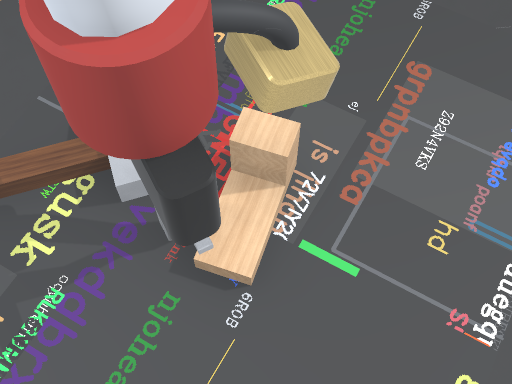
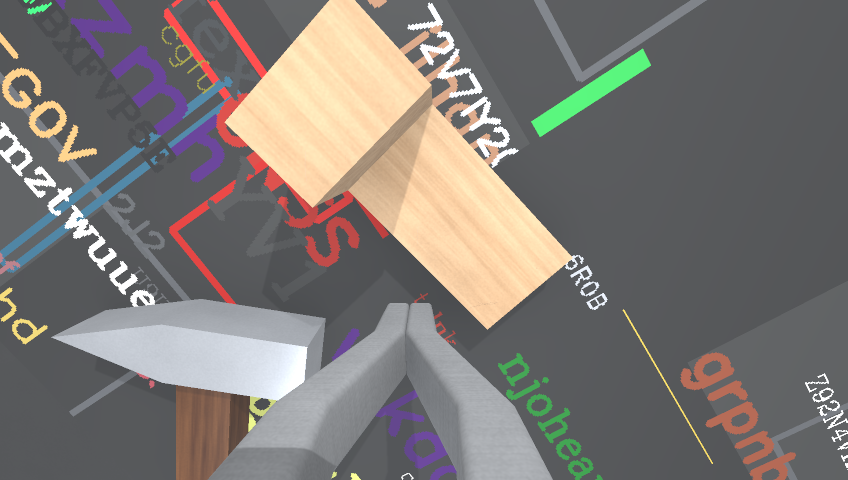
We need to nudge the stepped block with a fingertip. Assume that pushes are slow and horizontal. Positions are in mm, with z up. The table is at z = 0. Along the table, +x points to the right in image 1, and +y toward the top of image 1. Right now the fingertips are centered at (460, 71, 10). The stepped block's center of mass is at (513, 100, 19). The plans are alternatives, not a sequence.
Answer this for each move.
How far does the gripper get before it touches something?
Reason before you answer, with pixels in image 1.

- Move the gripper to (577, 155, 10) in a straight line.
Path of the gripper's tip: (176, 225) to (342, 121)
Height above the table: 10 mm to 10 mm
After 16 mm, a finger hits the stepped block at (212, 215).
Answer: About 16 mm

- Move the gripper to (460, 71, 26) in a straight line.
Path of the gripper's tip: (176, 225) to (173, 215)
Height above the table: 10 mm to 26 mm
Nothing is in the way.
Answer: All the way

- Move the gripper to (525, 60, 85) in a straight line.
Path of the gripper's tip: (176, 225) to (275, 188)
Height above the table: 10 mm to 85 mm
Nothing is in the way.
Answer: All the way
